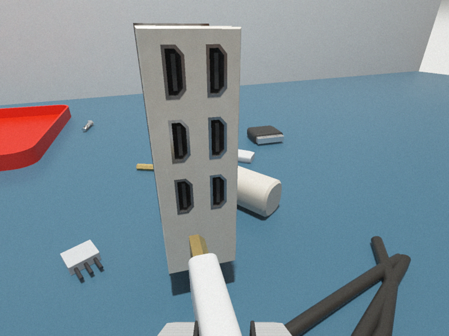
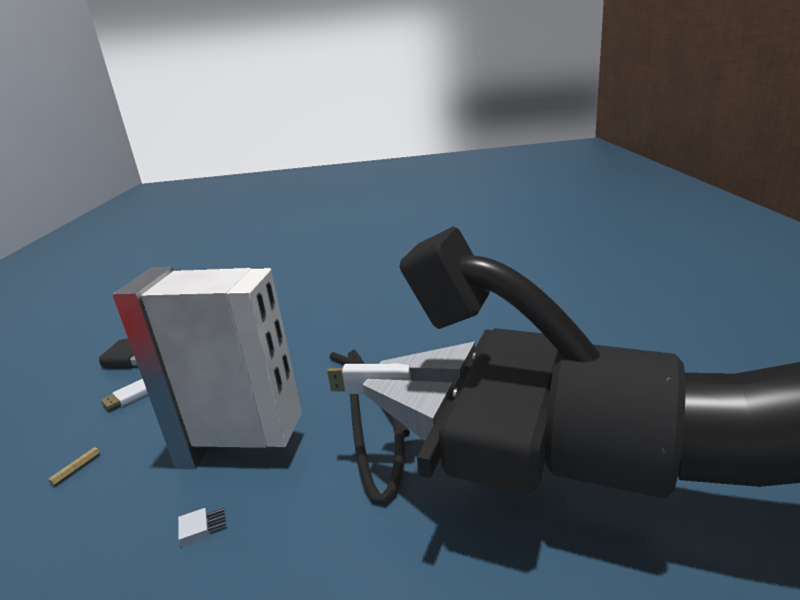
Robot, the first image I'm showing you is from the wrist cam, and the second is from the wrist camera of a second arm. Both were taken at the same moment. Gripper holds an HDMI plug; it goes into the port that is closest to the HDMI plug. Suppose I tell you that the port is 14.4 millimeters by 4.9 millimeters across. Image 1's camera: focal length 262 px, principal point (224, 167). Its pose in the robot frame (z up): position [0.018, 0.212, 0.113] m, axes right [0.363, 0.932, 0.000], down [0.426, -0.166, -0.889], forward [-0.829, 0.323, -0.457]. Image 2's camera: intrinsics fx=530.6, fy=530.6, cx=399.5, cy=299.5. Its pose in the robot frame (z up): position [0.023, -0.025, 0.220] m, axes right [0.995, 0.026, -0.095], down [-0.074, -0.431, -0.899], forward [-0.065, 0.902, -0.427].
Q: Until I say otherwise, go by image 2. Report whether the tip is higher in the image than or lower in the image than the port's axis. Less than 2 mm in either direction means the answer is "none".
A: none
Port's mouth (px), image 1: (184, 196)
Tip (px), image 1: (197, 252)
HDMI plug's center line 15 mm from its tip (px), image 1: (207, 295)
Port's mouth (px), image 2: (278, 379)
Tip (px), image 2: (329, 379)
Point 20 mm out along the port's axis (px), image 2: (311, 379)
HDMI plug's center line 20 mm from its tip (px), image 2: (364, 378)
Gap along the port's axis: 30.7 mm
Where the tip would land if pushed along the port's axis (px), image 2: (278, 379)
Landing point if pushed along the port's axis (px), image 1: (184, 196)
